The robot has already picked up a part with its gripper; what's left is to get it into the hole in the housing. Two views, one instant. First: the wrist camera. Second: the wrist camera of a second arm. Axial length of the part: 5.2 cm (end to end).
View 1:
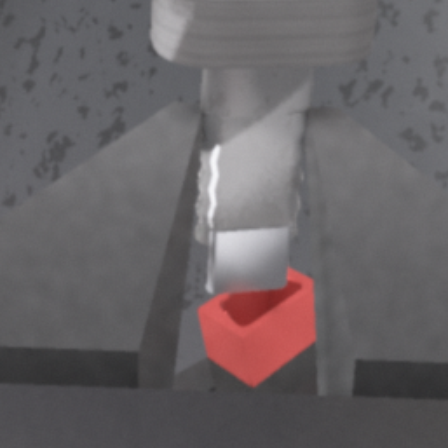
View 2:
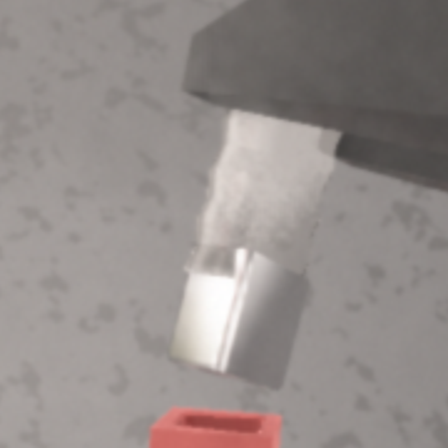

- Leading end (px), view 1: (242, 277)
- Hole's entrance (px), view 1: (258, 296)
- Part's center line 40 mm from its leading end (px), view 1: (260, 55)
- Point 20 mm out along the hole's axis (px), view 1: (239, 192)
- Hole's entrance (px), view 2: (220, 421)
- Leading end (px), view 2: (220, 374)
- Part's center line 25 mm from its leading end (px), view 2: (283, 134)
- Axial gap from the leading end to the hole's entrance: 5.1 mm
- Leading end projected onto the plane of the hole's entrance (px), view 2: (217, 424)
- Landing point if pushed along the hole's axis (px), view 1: (248, 303)
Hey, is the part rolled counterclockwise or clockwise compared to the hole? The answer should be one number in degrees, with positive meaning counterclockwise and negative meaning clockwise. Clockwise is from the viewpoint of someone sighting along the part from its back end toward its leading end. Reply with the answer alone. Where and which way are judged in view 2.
-27
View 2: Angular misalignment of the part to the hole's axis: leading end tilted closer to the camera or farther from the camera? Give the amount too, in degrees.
Closer, 8°
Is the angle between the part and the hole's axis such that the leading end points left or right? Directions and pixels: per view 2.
Left
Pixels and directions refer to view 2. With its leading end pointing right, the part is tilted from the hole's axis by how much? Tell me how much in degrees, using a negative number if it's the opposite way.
-11
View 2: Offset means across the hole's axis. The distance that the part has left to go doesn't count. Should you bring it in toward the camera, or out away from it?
Out away from it
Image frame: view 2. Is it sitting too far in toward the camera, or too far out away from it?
Too far in toward the camera
